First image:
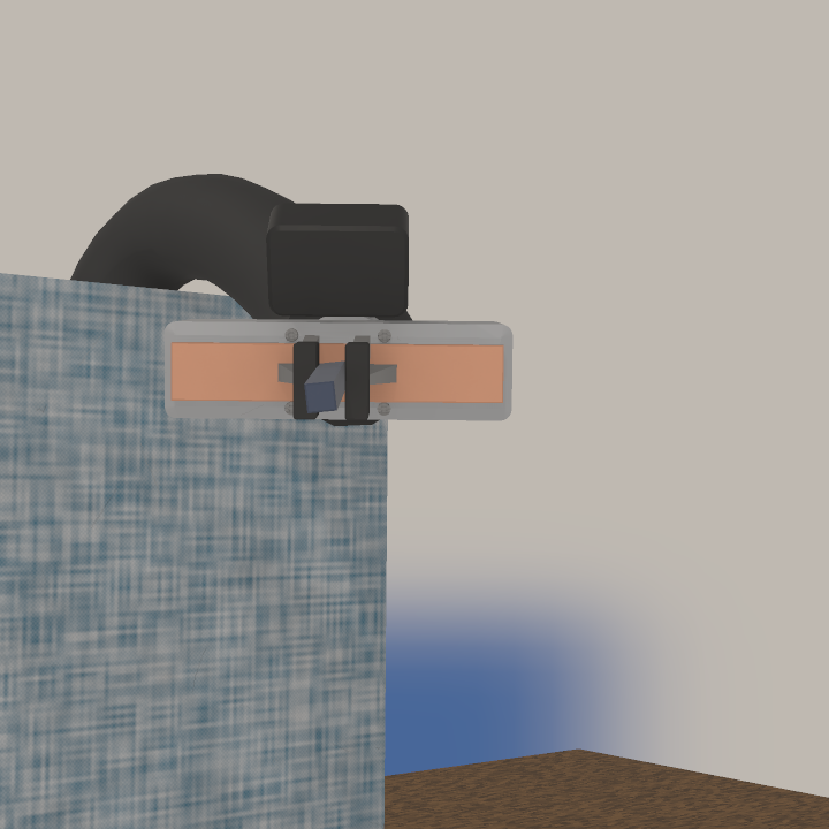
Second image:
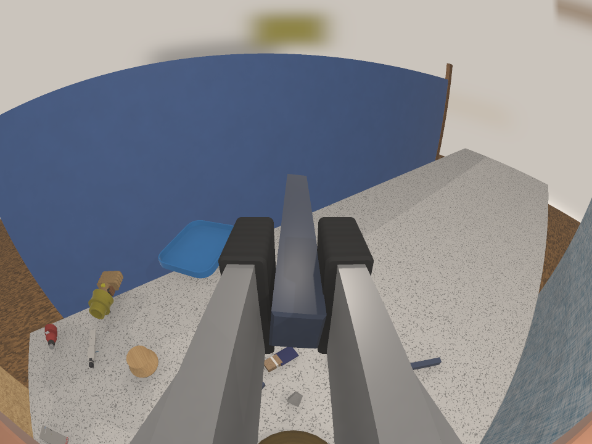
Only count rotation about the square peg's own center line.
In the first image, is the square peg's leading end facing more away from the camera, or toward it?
toward
